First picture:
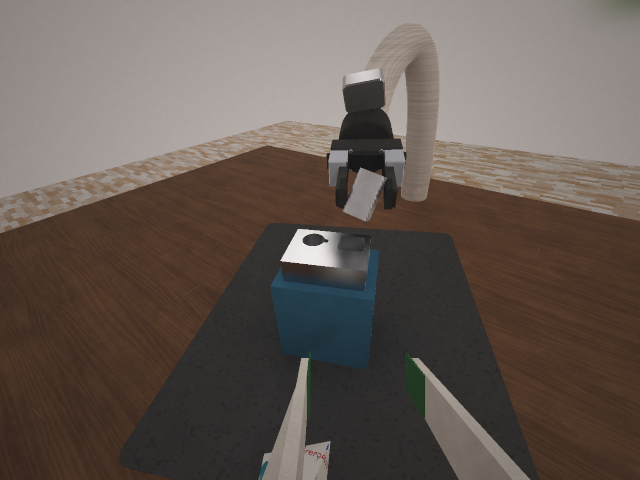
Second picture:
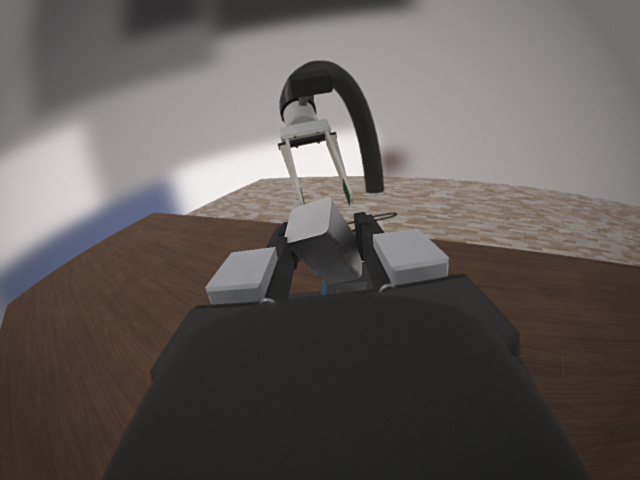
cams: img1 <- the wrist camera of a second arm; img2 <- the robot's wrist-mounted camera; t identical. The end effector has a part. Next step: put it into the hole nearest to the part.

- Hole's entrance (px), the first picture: (351, 243)
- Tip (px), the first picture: (356, 215)
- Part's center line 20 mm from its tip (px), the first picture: (364, 196)
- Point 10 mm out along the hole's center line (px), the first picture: (351, 235)
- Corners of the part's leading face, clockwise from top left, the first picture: (341, 211), (347, 209), (370, 219), (366, 221)
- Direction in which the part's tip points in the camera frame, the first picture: [-0.36, 0.90, 0.26]
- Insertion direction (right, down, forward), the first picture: [0.04, 0.83, 0.55]
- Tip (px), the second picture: (342, 264)
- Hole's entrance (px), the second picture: (351, 293)
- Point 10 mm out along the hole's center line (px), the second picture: (350, 282)
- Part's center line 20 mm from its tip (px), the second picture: (328, 245)
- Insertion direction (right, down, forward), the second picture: [0.15, 0.88, 0.44]
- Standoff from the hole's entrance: 0.0290 m
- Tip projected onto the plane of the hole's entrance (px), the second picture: (347, 300)
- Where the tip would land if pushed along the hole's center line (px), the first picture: (355, 240)
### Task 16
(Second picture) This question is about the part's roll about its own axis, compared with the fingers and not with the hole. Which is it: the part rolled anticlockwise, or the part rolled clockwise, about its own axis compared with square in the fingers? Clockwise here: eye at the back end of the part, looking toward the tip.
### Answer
Clockwise
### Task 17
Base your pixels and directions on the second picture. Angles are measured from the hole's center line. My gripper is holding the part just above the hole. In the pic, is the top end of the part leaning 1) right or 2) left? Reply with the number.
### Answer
2
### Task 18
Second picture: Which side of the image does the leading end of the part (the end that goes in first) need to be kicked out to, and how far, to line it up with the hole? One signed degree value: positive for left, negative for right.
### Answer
20°
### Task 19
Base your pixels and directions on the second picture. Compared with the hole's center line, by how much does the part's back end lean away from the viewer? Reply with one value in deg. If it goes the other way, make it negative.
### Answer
-21
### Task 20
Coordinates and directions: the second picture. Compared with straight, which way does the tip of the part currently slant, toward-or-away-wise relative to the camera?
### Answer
Away from the camera
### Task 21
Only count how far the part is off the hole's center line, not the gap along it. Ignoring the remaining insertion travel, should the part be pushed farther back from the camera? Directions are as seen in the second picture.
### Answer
Yes.
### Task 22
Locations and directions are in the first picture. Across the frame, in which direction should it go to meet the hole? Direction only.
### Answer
left
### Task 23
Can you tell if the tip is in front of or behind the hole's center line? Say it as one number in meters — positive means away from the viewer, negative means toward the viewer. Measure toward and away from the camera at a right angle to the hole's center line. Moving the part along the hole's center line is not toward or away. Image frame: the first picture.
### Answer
0.0058
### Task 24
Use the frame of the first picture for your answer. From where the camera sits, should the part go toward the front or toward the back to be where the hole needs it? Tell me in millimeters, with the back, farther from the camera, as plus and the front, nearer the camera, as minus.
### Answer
-5.8 mm
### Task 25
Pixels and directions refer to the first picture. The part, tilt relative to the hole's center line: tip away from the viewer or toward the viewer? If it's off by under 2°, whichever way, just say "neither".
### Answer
Toward
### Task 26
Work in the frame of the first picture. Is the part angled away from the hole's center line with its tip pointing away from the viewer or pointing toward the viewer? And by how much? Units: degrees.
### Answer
Toward, 20°
